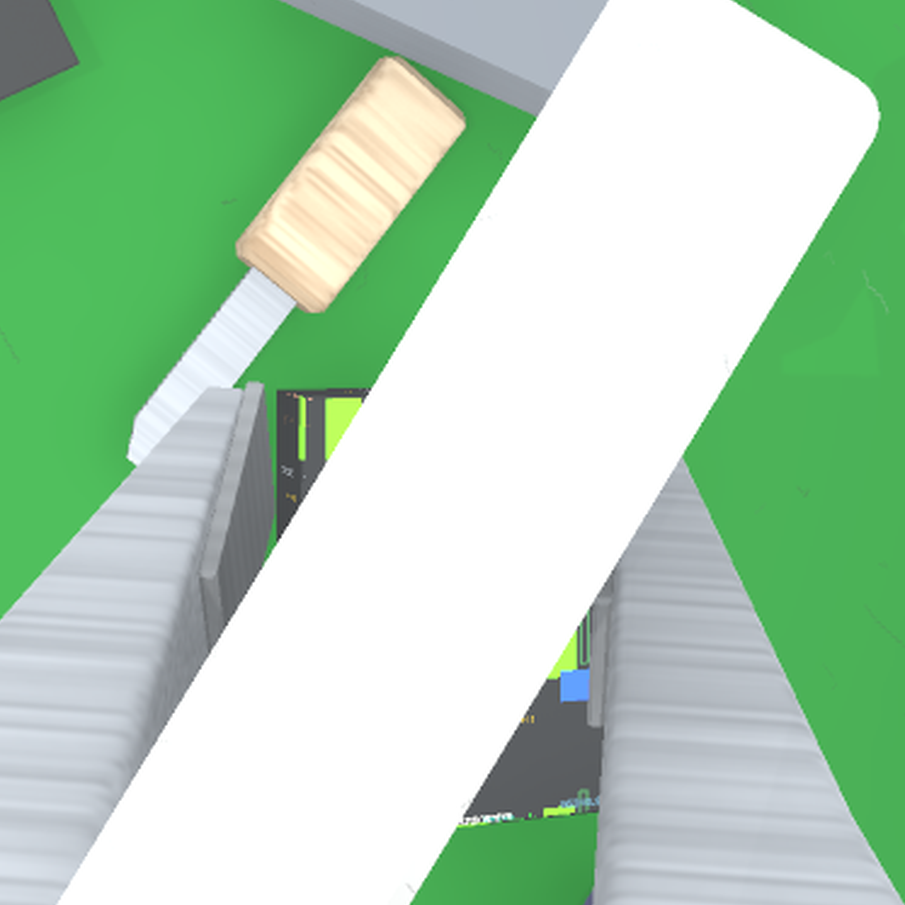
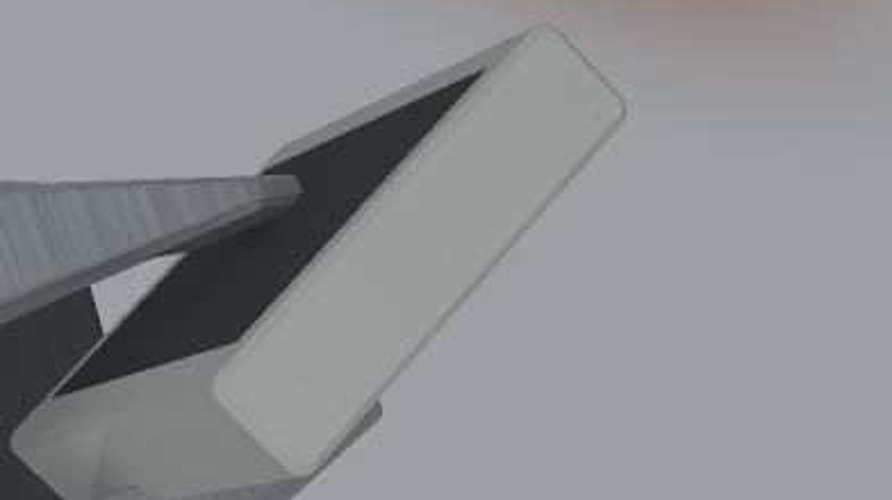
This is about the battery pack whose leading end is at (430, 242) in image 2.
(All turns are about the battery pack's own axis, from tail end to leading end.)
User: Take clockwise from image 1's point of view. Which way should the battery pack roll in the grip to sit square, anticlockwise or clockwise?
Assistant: Anticlockwise
